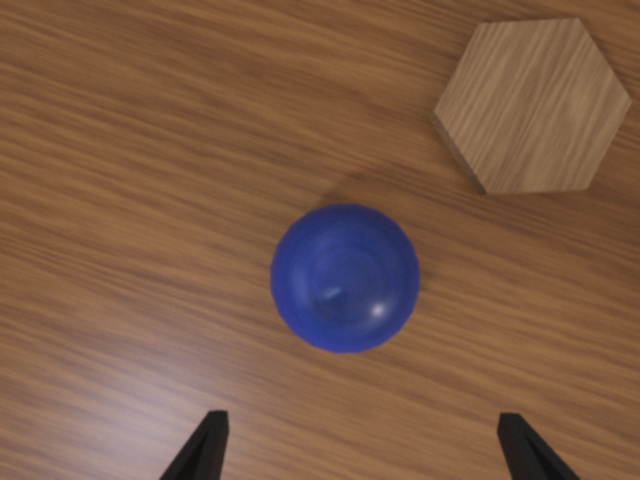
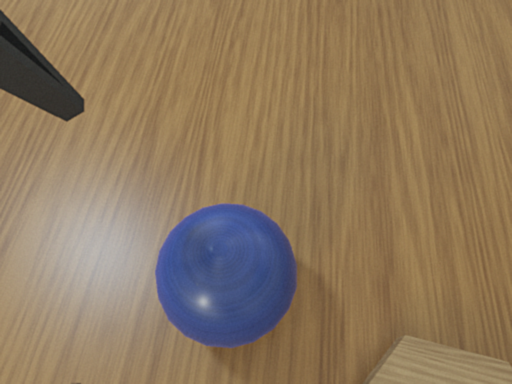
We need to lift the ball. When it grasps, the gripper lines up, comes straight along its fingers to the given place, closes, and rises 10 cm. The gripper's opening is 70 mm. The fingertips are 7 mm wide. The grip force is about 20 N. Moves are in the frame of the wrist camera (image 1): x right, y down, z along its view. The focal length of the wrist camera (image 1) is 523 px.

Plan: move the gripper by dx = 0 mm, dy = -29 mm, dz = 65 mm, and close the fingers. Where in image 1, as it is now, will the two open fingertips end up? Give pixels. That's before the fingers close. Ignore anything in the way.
[258, 286] and [440, 287]

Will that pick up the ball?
Yes.

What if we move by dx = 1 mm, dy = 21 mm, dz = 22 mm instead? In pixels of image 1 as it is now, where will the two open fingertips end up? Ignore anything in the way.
[244, 463] and [476, 465]

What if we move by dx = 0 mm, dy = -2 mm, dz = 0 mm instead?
[227, 413] and [497, 415]

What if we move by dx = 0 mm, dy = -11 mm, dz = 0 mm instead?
[228, 377] and [498, 379]

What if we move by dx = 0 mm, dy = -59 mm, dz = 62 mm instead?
[257, 207] and [442, 208]
